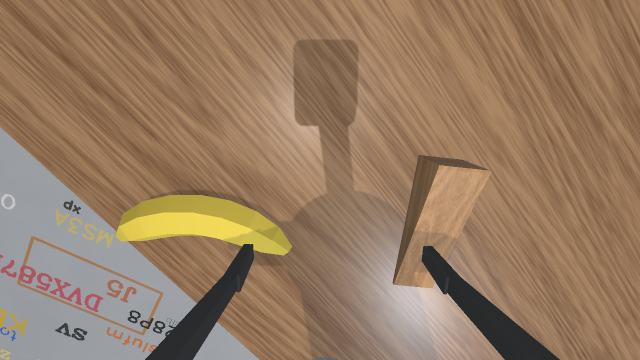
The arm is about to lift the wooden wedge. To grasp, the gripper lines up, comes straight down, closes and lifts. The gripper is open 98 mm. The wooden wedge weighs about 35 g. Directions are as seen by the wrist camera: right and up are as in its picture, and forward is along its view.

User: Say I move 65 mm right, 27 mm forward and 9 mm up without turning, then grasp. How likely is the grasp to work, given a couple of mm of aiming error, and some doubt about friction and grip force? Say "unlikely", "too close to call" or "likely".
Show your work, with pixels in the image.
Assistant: Open fingertips: (359, 228) and (503, 230)
Their height above the table: 16 mm
Way in: clear.
The fingers overlap it by 5 mm from their tips.
Width at the pads: 31 mm
Once gripped, the pads press on it about 5° from head-on.
Weight: about 35 g
Center of mass: (435, 212), 10 mm horizontally from the middle of where it's gripped
The pads can hold that.
Answer: likely

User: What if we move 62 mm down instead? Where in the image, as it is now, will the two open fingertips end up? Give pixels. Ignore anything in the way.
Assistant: (253, 358) and (422, 359)

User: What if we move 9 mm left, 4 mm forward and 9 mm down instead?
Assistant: (240, 264) and (405, 266)

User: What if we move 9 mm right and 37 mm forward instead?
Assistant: (278, 237) and (415, 239)

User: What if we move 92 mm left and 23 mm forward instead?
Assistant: (124, 242) and (272, 244)
